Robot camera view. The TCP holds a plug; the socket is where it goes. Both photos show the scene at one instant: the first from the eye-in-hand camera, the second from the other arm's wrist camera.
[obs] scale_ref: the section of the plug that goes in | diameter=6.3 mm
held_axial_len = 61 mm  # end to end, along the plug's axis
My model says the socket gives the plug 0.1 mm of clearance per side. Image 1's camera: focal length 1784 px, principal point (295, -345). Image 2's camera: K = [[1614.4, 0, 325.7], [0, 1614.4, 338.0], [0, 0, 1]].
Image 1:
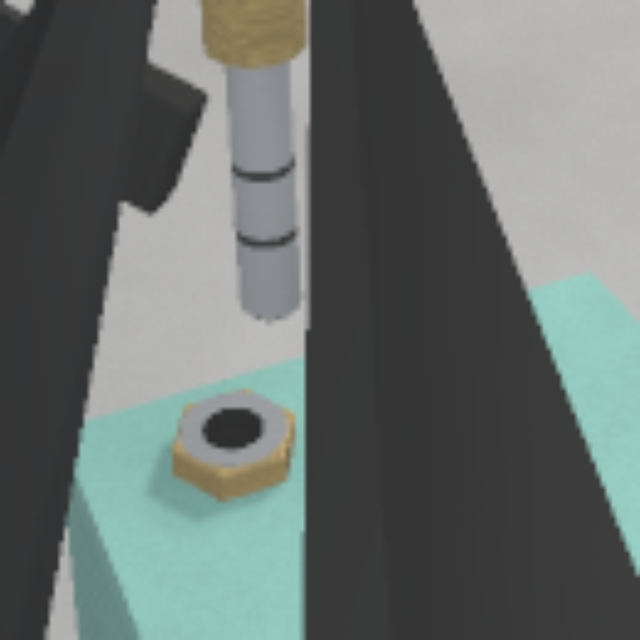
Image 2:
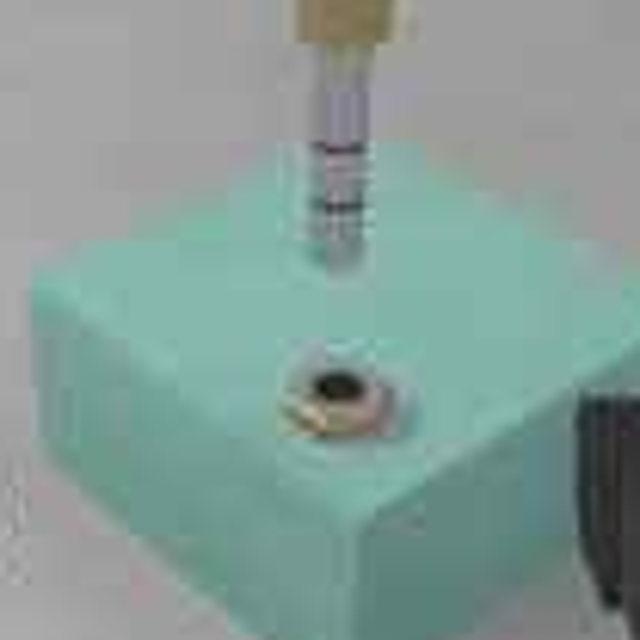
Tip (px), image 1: (271, 307)
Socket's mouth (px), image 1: (233, 428)
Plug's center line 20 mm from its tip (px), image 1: (261, 133)
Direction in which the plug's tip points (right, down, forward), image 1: [0.05, 0.96, 0.26]
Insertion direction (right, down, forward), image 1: [0.05, 0.96, 0.26]
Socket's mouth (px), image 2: (338, 388)
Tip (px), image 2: (335, 262)
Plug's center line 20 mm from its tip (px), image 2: (340, 112)
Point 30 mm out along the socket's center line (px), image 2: (346, 174)
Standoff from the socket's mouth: 15.1 mm
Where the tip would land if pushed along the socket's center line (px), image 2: (331, 364)
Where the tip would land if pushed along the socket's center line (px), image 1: (278, 432)
